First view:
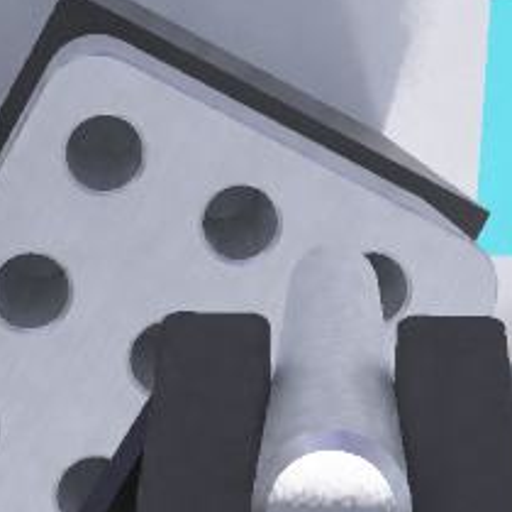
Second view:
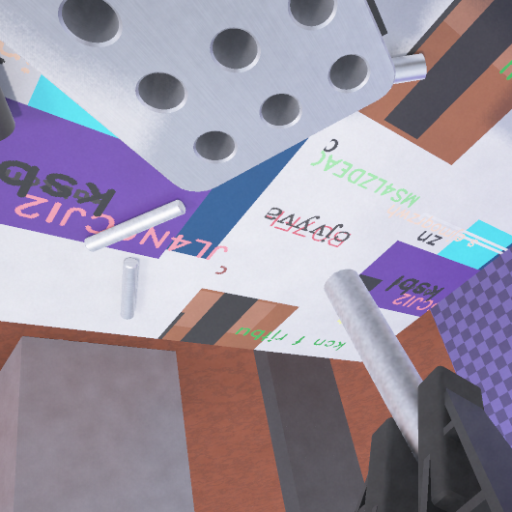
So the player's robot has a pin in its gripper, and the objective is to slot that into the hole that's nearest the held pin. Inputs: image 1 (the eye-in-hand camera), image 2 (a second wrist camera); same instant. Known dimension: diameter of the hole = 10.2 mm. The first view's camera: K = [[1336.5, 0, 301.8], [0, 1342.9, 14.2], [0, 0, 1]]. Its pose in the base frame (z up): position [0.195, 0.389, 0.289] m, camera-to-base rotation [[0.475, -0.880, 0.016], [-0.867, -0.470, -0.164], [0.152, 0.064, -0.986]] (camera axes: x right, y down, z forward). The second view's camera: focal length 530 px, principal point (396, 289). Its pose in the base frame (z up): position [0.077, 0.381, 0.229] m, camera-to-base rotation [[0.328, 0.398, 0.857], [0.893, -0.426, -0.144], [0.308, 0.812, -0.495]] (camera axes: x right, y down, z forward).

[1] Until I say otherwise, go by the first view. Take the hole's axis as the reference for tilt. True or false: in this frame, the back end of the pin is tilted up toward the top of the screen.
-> True
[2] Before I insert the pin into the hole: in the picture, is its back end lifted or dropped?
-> Lifted
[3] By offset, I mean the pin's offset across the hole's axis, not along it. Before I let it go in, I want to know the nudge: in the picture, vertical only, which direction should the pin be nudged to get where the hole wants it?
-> Down
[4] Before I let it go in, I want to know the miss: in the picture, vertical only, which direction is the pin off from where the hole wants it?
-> Up
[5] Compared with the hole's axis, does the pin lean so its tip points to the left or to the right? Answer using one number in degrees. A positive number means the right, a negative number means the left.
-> +10
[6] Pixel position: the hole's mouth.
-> (240, 223)
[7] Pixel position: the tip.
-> (333, 286)
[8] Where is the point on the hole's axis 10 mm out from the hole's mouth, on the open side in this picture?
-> (249, 240)
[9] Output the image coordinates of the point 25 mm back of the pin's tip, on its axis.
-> (332, 351)
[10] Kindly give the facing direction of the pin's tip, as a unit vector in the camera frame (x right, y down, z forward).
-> [0.03, 0.00, 1.00]
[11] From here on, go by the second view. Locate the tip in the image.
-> (339, 280)
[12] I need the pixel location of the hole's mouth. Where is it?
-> (281, 111)
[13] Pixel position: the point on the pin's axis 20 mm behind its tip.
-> (378, 347)
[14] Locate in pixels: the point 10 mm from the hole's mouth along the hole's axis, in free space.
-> (289, 136)
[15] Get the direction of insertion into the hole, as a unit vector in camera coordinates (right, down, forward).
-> [-0.31, -0.81, 0.50]
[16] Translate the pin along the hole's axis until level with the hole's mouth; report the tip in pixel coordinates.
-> (291, 128)
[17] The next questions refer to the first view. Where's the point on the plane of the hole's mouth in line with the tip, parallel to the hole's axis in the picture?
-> (265, 183)
